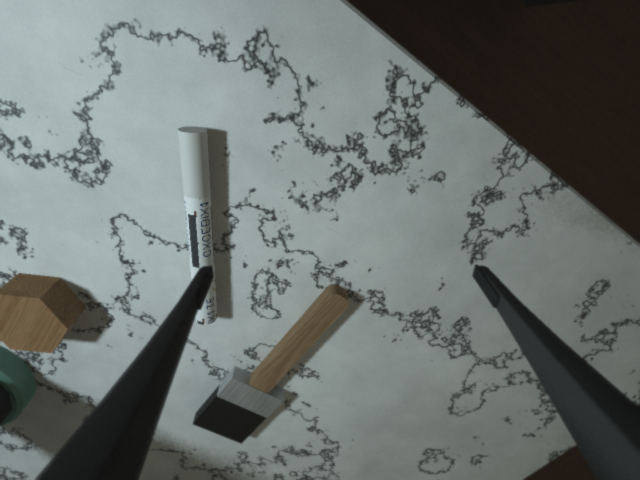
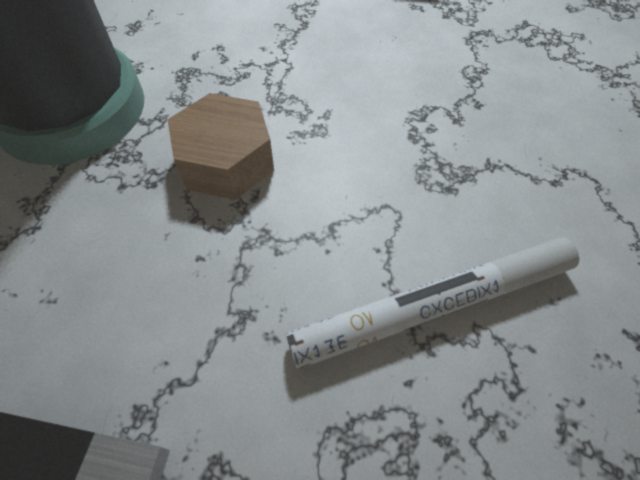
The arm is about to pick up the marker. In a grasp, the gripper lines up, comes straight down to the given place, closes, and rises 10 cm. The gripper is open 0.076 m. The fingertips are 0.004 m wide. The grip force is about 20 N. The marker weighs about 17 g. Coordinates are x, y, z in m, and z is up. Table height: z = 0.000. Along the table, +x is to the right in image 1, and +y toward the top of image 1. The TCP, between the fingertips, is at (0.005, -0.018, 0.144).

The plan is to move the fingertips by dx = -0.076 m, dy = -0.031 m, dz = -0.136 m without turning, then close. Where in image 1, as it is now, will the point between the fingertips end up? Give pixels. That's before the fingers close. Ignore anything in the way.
(206, 196)

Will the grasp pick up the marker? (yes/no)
yes

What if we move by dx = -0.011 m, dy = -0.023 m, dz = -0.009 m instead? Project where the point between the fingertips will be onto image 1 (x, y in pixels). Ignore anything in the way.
(306, 314)

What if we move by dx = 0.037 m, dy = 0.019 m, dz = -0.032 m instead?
(445, 173)

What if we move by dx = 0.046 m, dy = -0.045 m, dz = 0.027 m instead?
(506, 451)

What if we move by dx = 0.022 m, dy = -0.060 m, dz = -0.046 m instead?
(380, 322)

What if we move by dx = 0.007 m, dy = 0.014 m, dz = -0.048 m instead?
(354, 171)

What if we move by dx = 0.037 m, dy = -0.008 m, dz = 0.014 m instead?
(483, 320)

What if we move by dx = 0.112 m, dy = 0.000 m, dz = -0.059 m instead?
(593, 193)

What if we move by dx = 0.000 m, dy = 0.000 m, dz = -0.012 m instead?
(341, 249)
